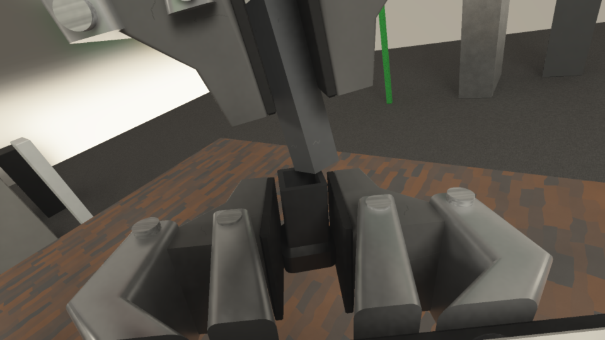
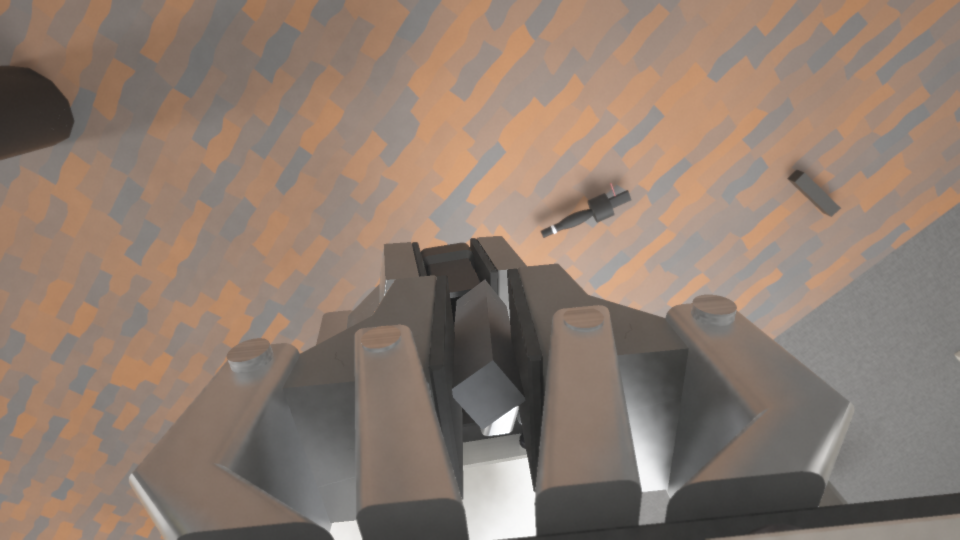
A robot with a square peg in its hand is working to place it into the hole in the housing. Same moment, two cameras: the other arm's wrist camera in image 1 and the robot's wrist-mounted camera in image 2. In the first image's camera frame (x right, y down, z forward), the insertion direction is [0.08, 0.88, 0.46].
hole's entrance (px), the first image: (300, 176)
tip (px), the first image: (316, 165)
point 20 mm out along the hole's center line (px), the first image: (292, 86)
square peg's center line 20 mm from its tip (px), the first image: (291, 78)
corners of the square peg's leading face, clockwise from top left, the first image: (295, 170), (317, 158), (339, 160), (315, 173)
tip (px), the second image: (481, 303)
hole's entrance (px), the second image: (462, 311)
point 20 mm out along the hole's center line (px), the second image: (483, 369)
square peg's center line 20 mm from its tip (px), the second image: (484, 345)
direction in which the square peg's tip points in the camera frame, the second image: [-0.02, -0.27, 0.96]
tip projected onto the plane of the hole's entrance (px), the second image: (480, 300)
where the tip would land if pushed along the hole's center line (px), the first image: (317, 170)
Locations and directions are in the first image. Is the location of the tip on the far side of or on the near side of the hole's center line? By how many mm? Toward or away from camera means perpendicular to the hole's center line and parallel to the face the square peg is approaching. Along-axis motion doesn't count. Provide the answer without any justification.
2.5 mm to the far side
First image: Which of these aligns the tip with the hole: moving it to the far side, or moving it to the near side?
near side
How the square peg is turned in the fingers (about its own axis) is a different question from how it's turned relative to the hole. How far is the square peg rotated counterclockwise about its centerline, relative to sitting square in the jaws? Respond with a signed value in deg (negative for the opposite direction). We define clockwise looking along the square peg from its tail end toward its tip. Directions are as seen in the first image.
+32.6
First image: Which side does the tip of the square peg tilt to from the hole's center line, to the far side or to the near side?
near side
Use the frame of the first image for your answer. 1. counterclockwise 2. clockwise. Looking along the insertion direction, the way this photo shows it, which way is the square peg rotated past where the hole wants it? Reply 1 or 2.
1
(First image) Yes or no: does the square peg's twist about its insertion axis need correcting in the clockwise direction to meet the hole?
Yes
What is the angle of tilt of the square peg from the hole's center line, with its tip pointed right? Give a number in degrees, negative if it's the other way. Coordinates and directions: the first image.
+11.6
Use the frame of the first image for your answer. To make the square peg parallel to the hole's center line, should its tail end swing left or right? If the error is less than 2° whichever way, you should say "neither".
right
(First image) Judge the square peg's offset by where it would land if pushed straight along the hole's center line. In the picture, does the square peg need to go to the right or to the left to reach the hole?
It needs to go to the left.
